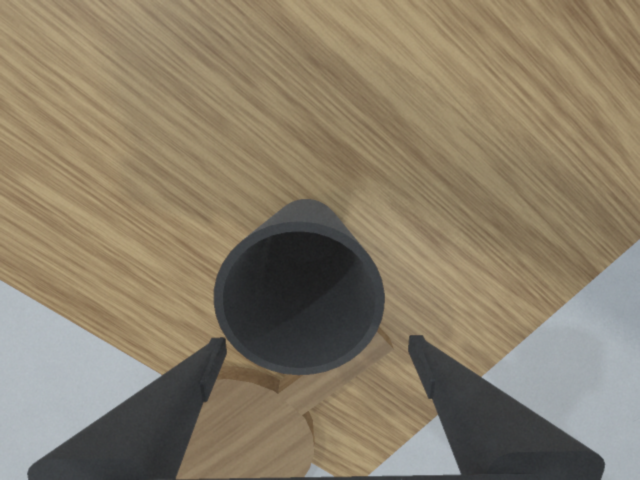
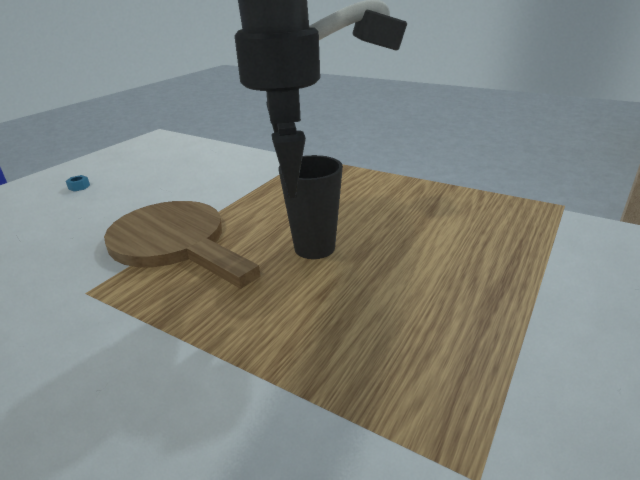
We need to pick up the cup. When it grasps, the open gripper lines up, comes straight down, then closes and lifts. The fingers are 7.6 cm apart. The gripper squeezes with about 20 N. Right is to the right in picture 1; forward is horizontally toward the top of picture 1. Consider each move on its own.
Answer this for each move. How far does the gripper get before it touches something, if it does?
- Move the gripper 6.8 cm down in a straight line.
About 5.3 cm
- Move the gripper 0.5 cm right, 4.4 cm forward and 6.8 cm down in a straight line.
About 1.8 cm
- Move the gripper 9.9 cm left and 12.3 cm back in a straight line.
All the way
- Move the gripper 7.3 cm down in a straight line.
About 5.4 cm
